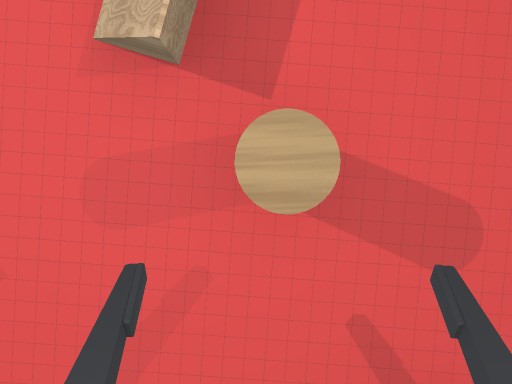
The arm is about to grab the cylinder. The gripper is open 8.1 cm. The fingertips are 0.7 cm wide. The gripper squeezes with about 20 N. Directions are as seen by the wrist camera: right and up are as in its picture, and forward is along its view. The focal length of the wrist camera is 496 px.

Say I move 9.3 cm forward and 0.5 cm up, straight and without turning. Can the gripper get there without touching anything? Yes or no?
No
